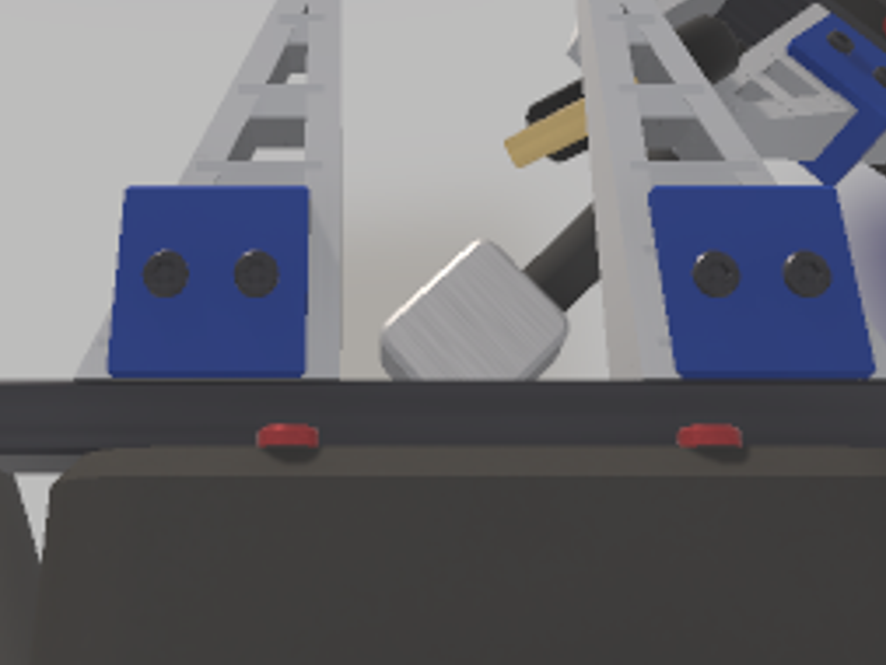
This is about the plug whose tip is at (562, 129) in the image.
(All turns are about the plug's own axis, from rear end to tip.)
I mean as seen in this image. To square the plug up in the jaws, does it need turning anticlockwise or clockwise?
Anticlockwise
